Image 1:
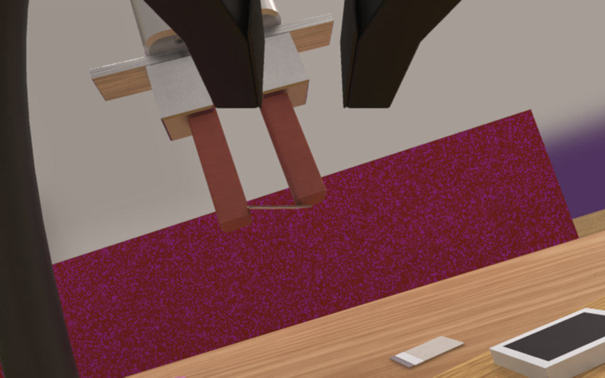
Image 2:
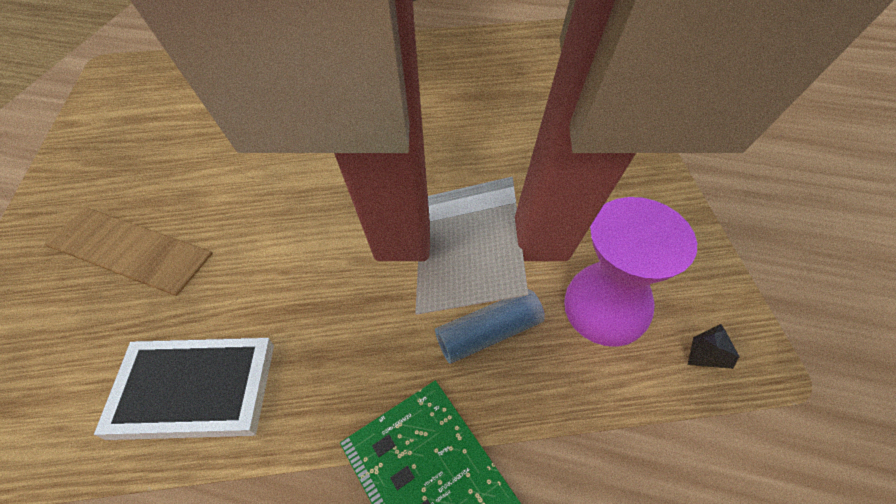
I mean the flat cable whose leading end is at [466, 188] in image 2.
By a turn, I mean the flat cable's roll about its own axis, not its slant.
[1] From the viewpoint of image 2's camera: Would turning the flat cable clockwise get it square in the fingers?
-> Yes
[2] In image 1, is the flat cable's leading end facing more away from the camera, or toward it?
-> Toward
